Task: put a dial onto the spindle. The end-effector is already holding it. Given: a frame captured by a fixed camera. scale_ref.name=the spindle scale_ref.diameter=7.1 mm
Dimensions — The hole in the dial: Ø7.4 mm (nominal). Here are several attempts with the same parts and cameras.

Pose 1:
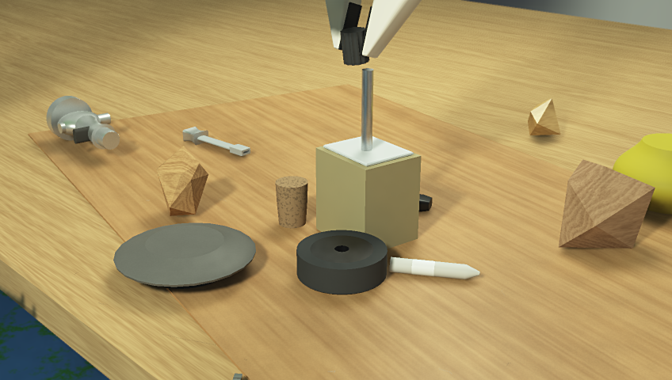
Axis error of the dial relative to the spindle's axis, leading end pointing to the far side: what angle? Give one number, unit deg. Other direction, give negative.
3

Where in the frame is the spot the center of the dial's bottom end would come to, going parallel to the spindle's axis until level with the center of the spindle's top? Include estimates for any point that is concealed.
[356, 66]

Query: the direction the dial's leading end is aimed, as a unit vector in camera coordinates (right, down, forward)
[0.11, 0.91, 0.40]

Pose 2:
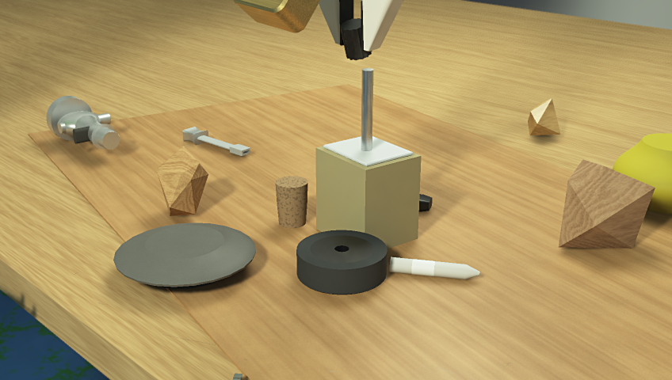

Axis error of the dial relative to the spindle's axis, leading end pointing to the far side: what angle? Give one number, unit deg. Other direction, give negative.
14

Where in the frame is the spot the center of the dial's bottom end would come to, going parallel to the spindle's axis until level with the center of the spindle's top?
[358, 67]

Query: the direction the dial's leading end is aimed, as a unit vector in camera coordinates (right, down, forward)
[0.19, 0.80, 0.57]

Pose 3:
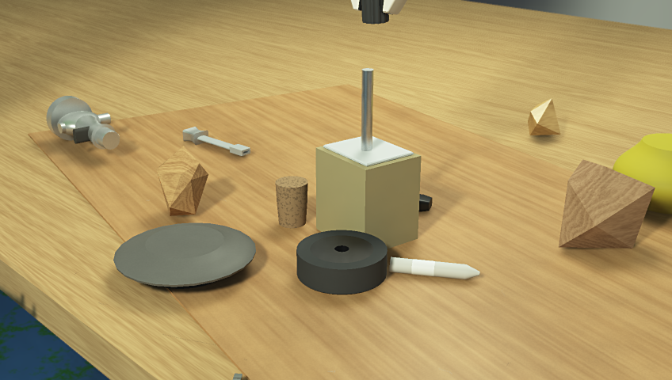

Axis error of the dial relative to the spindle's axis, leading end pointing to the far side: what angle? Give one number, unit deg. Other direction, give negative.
3

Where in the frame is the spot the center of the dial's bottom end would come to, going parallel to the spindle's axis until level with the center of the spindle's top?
[374, 68]

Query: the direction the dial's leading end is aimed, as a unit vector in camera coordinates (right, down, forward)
[0.05, 0.91, 0.41]
